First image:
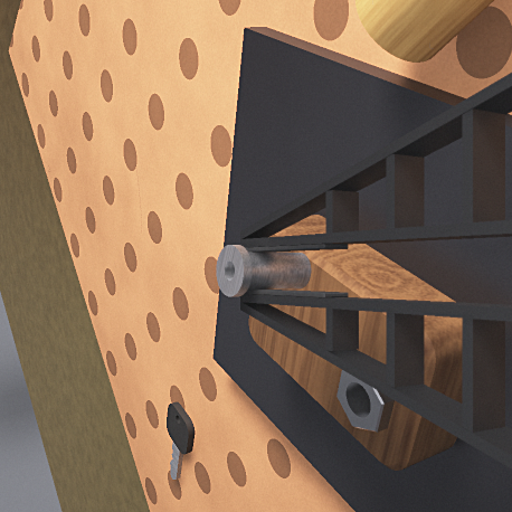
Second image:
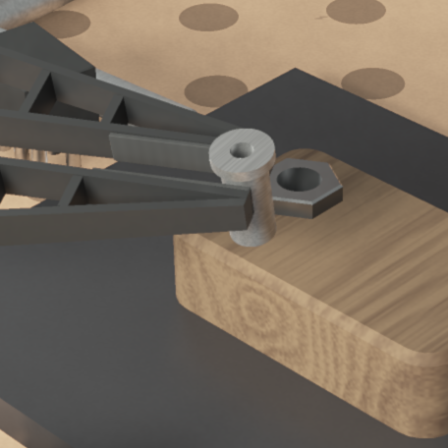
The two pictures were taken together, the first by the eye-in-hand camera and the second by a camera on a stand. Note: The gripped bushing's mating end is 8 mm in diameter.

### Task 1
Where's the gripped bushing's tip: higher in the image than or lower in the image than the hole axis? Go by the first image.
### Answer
Higher
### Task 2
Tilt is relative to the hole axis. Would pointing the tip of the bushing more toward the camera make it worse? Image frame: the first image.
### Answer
No
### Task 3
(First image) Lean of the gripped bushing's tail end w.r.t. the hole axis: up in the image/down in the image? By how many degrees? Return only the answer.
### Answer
Up, 10°
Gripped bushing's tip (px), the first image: (299, 270)
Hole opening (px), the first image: (358, 399)
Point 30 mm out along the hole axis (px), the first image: (248, 439)
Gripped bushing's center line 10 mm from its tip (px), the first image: (262, 270)
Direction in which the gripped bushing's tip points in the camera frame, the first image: [0.86, 0.00, 0.52]
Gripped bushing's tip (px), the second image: (253, 230)
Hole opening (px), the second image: (299, 179)
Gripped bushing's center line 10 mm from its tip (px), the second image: (246, 187)
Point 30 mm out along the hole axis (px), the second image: (297, 36)
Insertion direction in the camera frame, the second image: [0.02, 0.84, 0.54]
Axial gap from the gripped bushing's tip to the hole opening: 9.8 mm
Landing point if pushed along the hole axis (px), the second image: (254, 277)
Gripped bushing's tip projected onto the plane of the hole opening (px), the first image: (334, 262)
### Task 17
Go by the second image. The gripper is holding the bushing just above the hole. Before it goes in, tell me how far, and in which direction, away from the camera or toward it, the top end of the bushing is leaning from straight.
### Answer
10 degrees, toward the camera
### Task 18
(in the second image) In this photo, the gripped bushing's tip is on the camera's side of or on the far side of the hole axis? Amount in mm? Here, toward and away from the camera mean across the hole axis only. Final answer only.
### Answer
Camera's side, 31.0 mm
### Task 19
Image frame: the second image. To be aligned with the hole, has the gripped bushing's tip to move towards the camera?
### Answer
No
